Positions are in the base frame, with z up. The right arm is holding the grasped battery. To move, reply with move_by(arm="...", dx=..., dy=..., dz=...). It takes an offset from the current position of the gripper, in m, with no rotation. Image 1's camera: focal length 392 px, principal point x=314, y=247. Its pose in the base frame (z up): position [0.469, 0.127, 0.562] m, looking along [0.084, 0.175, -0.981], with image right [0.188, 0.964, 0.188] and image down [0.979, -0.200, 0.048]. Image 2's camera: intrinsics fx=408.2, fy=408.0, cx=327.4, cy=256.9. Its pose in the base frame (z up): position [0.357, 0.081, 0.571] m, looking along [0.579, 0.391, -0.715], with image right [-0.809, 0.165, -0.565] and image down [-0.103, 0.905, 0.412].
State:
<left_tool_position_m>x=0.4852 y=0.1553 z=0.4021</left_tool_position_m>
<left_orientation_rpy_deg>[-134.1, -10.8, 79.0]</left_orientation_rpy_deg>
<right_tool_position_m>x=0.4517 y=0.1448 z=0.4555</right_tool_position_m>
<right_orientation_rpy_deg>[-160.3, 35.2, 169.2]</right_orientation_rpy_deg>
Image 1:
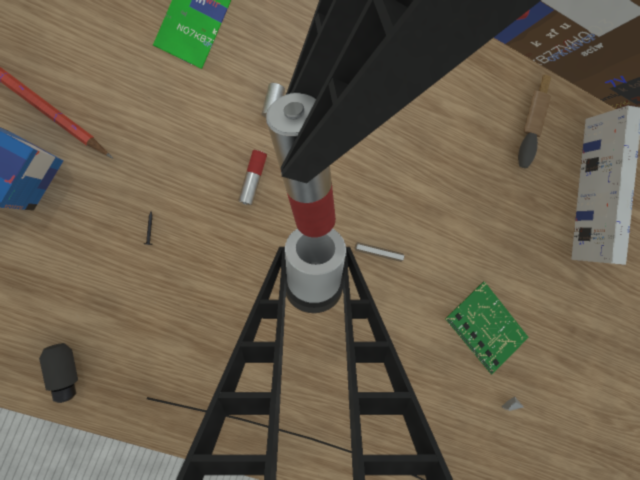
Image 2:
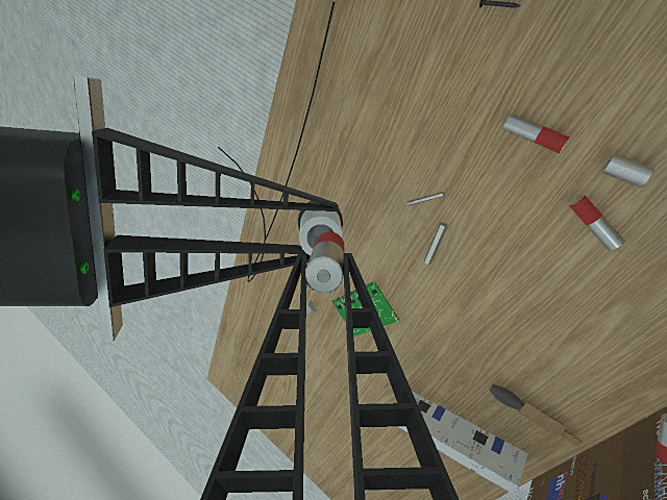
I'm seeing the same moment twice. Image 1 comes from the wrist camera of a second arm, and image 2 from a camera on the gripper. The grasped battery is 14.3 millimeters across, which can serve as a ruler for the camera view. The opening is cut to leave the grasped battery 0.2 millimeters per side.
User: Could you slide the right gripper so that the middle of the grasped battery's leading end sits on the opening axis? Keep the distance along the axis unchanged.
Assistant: move_by(arm="right", dx=0.0033, dy=-0.0009, dz=0.0025)

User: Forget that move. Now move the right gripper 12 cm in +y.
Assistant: move_by(arm="right", dx=0.0000, dy=0.1200, dz=0.0000)
